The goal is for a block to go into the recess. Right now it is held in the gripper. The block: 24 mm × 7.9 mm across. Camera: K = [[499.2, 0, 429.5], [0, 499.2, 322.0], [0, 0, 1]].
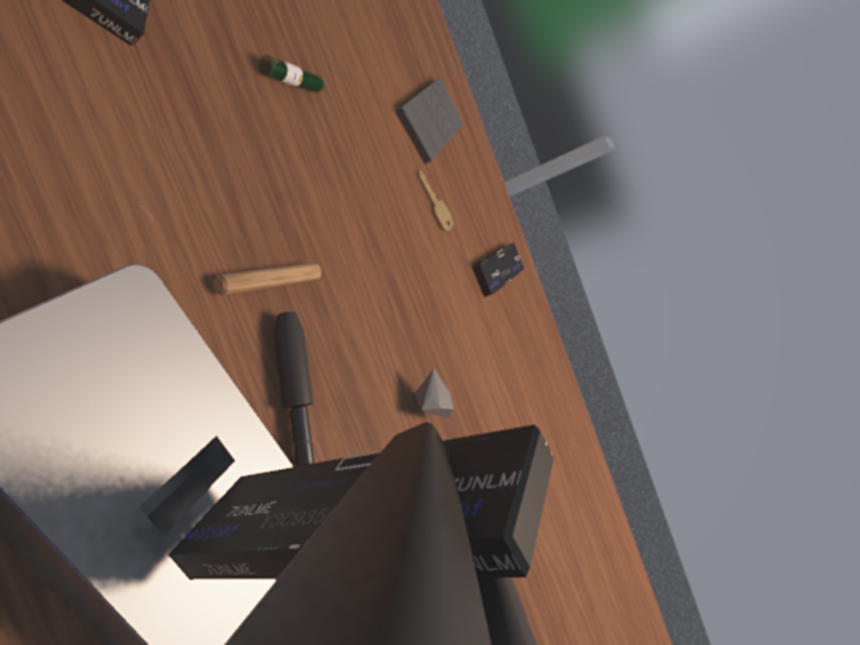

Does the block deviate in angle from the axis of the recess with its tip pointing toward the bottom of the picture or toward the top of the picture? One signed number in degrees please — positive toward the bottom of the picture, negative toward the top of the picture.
-0.2
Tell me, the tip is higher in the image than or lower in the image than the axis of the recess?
lower
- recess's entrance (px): (192, 481)
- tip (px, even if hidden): (214, 524)
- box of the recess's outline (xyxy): [138, 434, 236, 536]
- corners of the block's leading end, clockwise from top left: (237, 481), (251, 499), (187, 573), (170, 554)
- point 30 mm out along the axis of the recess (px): (270, 467)
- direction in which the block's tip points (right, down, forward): [-0.82, 0.27, 0.51]
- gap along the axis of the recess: 0.0069 m
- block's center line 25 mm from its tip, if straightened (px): (283, 516)
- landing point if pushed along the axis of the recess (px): (197, 526)
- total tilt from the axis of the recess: 0.3°
